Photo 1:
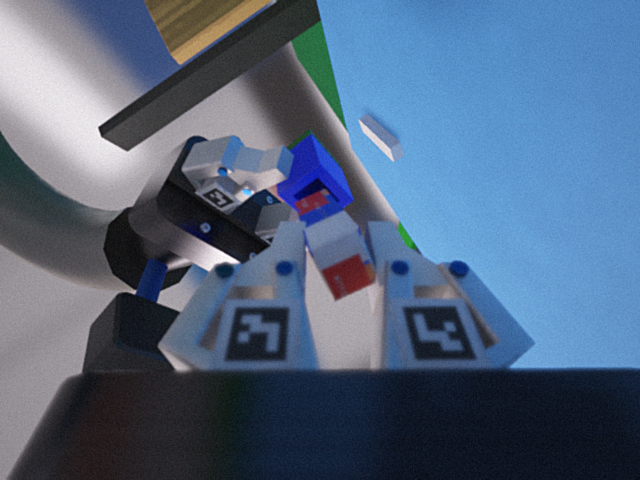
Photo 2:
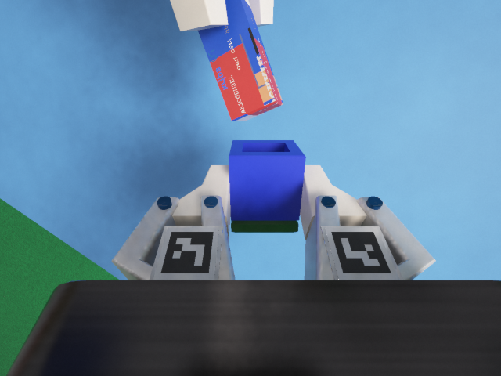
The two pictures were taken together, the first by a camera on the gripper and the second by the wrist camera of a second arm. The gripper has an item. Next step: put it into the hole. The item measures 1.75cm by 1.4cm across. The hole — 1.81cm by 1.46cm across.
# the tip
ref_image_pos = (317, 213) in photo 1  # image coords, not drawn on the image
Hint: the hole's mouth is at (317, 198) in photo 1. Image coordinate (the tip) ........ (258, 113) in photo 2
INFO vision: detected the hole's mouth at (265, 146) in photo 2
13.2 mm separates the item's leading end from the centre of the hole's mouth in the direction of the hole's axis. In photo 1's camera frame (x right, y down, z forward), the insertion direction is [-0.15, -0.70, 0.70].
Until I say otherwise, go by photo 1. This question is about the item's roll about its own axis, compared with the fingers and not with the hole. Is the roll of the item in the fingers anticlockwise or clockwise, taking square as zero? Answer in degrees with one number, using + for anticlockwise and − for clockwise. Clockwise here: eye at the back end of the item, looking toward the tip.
+23
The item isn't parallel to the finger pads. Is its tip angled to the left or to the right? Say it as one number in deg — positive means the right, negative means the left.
-7
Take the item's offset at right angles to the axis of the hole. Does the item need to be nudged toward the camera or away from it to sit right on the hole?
Away from it
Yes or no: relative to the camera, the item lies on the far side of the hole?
No
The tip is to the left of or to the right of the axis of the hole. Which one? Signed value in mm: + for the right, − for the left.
-1.3
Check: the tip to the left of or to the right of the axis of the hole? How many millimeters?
Left, 1.3 mm
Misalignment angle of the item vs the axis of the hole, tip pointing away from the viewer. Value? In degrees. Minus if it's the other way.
+25
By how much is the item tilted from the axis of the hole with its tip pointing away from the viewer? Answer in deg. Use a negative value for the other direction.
+25
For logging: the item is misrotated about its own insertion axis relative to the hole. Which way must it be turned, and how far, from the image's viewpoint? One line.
counterclockwise 17 degrees
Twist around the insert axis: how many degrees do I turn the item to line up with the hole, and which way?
17°, counterclockwise
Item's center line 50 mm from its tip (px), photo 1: (342, 261)
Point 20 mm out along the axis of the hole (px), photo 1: (324, 227)
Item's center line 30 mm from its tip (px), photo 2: (230, 33)
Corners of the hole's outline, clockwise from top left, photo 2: (242, 142), (284, 142), (290, 152), (242, 152)
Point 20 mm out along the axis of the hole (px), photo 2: (266, 93)
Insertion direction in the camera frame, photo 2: [0.00, 0.91, 0.41]
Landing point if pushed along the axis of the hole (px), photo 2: (258, 146)
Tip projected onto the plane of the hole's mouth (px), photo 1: (313, 194)
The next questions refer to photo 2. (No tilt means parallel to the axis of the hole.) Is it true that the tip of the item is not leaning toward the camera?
No
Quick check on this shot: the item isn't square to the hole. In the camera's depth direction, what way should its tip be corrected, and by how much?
Away from the camera, 15°
